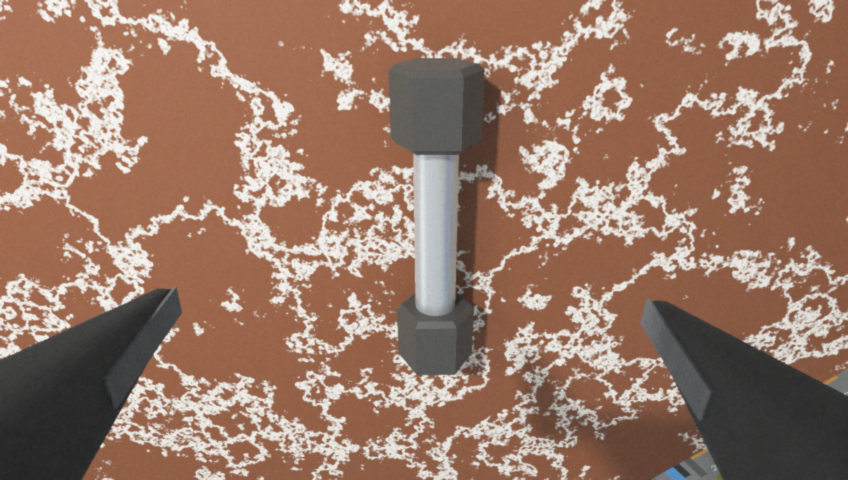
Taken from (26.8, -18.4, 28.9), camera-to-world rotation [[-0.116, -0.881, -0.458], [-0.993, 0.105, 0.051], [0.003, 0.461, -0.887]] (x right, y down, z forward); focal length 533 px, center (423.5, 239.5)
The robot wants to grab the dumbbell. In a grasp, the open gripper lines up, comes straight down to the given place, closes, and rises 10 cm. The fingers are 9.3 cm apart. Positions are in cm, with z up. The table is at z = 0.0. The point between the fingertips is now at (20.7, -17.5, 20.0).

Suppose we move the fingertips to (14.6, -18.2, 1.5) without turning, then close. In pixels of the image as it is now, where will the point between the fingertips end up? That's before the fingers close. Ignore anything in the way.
(443, 206)

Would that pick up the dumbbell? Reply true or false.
true
